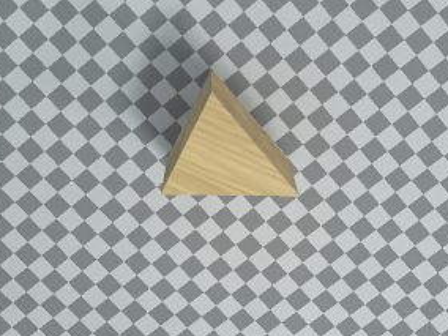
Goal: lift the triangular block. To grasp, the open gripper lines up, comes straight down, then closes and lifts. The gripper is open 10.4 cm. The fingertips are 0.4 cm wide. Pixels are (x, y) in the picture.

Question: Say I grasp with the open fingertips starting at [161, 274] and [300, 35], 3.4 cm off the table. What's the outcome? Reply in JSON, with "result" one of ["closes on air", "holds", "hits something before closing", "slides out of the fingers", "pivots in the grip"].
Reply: {"result": "holds"}
